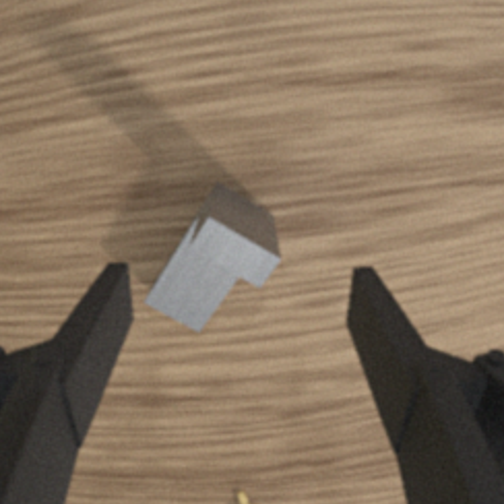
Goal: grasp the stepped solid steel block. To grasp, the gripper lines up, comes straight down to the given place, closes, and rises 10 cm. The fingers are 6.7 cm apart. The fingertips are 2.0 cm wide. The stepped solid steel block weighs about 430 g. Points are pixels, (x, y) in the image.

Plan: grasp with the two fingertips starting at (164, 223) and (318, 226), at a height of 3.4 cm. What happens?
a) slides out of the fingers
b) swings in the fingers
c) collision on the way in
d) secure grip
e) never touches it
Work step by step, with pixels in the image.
Way in: clear.
The fingers overlap it by 1.9 cm from their tips.
Width at the pads: 3.5 cm
Once gripped, the pads press on it head-on.
Weight: about 430 g
Center of mass: (216, 252), 2.1 cm horizontally from the middle of where it's gripped
The pads can hold that.
Answer: d
